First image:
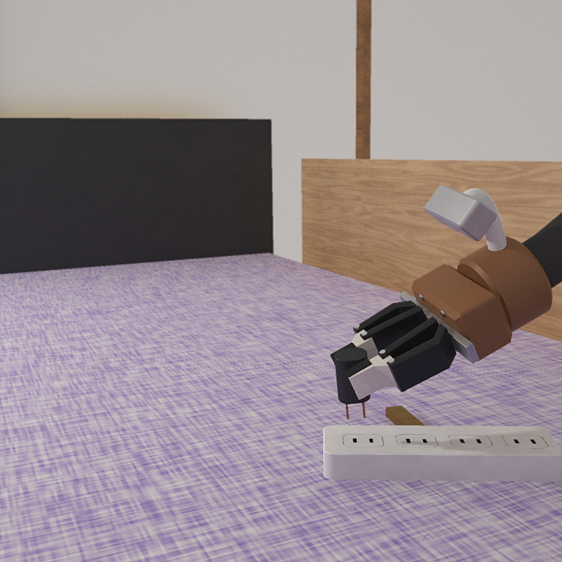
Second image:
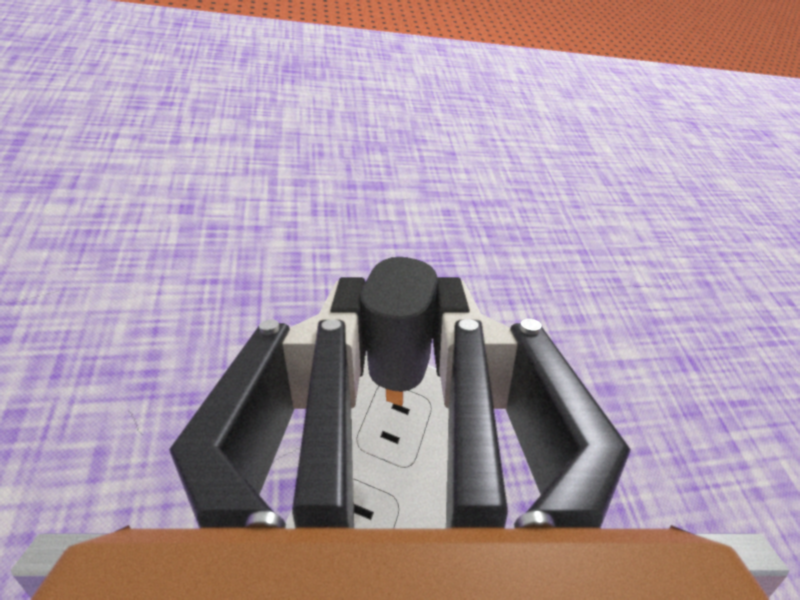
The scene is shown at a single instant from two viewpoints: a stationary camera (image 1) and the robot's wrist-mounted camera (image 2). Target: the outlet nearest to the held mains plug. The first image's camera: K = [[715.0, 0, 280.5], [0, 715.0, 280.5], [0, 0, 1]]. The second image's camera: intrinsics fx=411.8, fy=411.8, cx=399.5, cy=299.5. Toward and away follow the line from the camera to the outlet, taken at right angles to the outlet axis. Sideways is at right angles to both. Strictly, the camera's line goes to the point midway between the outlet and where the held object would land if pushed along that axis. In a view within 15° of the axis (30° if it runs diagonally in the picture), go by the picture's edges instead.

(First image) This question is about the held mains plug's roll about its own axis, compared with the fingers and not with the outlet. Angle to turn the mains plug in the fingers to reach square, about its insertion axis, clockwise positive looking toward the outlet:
-17°

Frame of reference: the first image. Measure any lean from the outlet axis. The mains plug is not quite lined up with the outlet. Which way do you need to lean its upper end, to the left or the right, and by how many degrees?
To the right, 4°

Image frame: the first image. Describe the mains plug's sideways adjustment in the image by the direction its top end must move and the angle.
Right, 4°

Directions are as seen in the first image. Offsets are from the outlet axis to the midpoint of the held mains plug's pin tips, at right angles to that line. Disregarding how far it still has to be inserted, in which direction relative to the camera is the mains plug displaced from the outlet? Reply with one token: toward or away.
toward

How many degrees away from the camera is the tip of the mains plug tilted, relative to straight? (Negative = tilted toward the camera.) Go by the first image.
12°

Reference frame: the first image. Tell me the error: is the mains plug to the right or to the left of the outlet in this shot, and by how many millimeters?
To the left, 5 millimeters

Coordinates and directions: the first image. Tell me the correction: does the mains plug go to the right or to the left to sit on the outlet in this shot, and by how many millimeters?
To the right, 5 millimeters

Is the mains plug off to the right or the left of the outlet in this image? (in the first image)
The left
